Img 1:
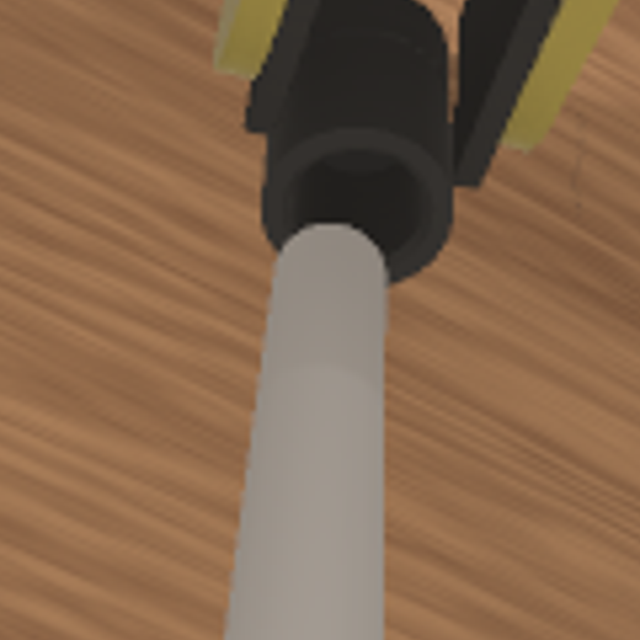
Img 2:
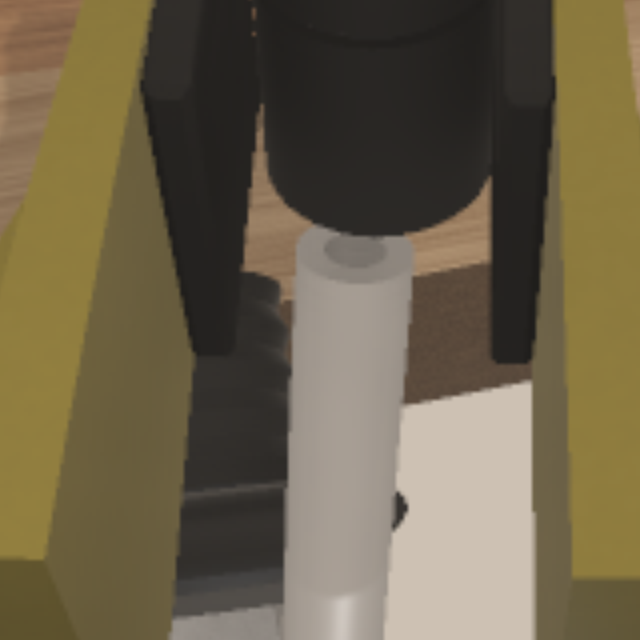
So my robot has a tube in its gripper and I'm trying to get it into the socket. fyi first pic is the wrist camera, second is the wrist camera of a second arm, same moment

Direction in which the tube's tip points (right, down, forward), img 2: [0.09, -0.88, -0.46]
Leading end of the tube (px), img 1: (329, 276)
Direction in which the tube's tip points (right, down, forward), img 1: [-0.04, -0.55, 0.84]
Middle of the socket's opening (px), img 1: (357, 211)
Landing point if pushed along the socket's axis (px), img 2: (351, 150)
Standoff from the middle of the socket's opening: 8.9 mm
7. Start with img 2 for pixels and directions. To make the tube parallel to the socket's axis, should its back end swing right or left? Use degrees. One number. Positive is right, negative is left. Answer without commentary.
5.0
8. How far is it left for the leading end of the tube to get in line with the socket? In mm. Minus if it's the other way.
-1.7
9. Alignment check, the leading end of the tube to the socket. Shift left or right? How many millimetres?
Right, 1.7 mm
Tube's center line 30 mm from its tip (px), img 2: (335, 588)
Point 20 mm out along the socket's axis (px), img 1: (352, 372)
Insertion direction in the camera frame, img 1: [-0.03, -0.74, 0.67]
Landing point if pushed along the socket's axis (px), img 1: (332, 208)
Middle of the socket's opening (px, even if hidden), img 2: (379, 154)
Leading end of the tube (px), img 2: (355, 250)
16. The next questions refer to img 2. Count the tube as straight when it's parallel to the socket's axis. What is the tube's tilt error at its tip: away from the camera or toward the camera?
The tip is off by 13.5° away from the camera.
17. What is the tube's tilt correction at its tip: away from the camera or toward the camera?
The tip needs 13.5° toward the camera.
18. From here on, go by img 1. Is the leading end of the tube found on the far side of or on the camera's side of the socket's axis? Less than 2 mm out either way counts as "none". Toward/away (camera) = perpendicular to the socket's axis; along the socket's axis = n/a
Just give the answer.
none
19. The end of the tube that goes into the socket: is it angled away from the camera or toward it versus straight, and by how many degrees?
Away from the camera, 14.4°
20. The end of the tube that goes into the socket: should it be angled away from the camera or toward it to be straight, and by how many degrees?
Toward the camera, 14.4°
